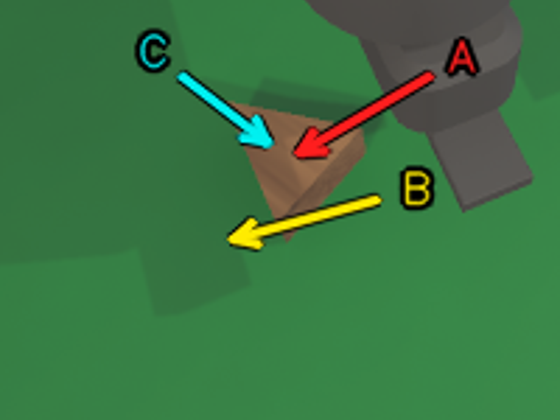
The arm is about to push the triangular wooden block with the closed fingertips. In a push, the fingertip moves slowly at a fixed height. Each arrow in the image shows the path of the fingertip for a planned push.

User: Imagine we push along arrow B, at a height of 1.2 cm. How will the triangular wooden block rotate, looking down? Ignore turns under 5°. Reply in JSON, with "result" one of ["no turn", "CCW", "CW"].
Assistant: {"result": "CW"}
